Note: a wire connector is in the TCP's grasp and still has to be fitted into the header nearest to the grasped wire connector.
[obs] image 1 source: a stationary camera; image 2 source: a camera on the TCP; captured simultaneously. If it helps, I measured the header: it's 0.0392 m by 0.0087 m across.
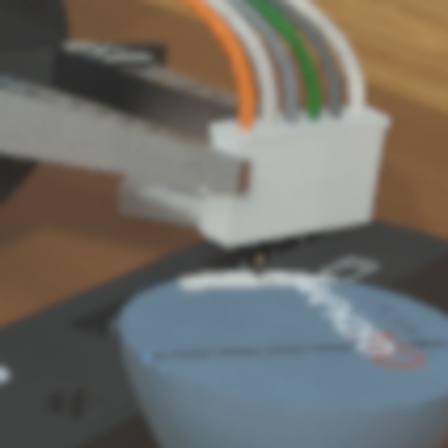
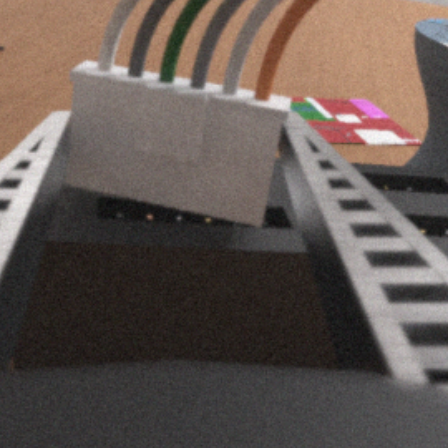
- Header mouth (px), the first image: [267, 246]
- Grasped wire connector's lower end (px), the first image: [285, 226]
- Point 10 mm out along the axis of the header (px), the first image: [272, 200]
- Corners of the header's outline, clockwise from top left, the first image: [199, 264], [297, 220], [332, 230], [236, 275]
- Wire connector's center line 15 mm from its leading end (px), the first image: [296, 159]
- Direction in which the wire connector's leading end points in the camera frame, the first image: [-0.09, 0.94, 0.33]
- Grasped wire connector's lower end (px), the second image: [165, 197]
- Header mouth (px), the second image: [194, 212]
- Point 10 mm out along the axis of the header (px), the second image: [202, 168]
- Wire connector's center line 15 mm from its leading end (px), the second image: [175, 126]
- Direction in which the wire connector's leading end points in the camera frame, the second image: [-0.13, 0.93, 0.34]
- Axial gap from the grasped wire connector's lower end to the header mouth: 3 mm
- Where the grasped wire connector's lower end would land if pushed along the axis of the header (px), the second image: [163, 210]
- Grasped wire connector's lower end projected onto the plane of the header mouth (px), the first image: [284, 240]
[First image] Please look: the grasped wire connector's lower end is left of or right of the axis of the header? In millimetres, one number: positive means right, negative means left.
3
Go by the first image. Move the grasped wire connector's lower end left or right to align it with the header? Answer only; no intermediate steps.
Left
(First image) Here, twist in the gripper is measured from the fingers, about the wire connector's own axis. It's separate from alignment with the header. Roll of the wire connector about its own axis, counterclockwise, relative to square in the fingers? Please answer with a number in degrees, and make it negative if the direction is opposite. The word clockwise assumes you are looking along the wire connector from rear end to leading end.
-12
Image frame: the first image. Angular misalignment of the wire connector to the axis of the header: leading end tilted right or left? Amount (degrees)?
3 degrees left
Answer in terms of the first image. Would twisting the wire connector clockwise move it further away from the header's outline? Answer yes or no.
Yes
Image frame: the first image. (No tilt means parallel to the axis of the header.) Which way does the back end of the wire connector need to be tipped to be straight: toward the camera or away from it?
The back end needs to be tipped away from the camera.
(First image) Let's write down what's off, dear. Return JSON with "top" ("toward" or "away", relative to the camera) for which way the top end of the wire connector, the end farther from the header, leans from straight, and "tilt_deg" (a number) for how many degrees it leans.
{"top": "toward", "tilt_deg": 3}
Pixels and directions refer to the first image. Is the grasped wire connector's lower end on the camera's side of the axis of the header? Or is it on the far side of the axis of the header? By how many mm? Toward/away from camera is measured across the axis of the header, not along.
5 mm to the far side
